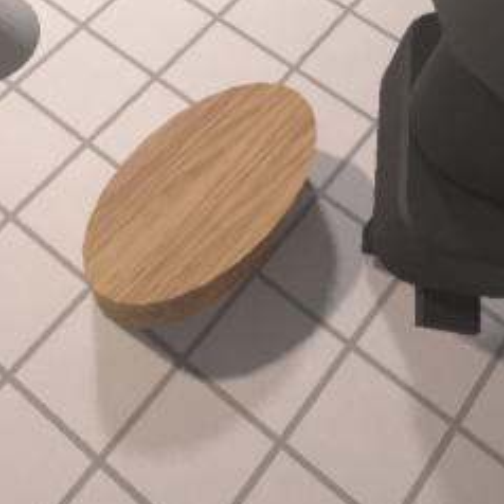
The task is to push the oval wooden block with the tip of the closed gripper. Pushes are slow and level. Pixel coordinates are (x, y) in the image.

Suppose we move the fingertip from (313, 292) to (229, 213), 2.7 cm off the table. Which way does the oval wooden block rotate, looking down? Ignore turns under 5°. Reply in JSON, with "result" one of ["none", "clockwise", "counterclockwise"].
{"result": "none"}
